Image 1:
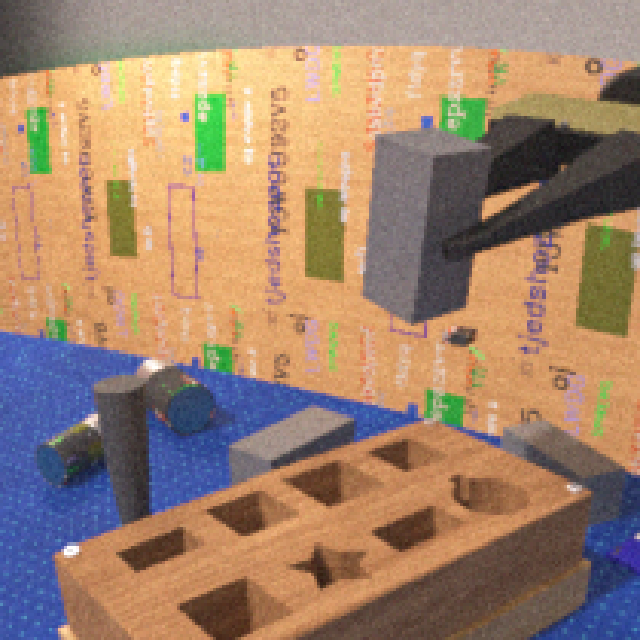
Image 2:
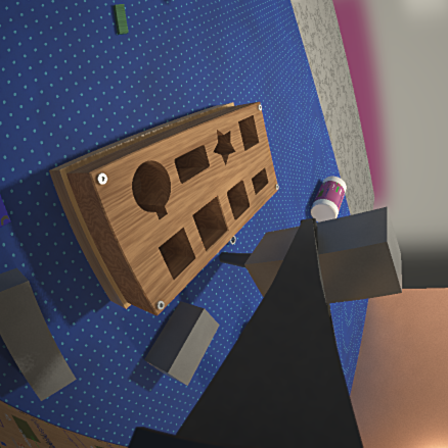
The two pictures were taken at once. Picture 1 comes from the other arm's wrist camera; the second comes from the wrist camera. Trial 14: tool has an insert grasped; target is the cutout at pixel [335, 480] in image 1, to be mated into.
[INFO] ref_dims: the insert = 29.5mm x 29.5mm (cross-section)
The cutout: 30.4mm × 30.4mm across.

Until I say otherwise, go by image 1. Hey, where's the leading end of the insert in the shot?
(414, 301)
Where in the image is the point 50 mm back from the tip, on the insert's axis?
(428, 184)
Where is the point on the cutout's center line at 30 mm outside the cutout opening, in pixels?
(335, 411)
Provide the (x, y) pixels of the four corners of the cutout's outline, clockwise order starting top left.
(281, 478), (340, 457), (389, 483), (329, 506)
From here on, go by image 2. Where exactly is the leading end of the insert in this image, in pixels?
(267, 269)
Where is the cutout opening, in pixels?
(211, 223)
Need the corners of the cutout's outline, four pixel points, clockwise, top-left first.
(193, 215), (217, 196), (228, 230), (206, 251)
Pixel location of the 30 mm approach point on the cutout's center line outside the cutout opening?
(245, 226)
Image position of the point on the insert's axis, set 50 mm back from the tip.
(359, 255)
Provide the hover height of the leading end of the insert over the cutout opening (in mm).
67.1 mm
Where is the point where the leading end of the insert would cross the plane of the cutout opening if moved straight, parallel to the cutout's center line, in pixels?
(178, 254)
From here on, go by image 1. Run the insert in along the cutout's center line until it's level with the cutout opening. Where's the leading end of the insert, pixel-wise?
(407, 453)
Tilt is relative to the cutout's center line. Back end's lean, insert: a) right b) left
a
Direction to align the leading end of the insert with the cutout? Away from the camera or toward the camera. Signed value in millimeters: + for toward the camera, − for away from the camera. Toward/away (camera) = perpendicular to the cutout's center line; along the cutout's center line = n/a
27.5
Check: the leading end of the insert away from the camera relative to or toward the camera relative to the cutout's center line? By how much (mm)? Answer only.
away, 27.5 mm
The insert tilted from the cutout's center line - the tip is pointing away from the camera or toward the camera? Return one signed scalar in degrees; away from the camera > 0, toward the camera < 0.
12
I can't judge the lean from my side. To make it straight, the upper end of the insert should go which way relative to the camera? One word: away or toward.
away
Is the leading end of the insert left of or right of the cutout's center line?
right
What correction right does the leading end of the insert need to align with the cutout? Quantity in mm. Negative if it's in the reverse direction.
-29.3
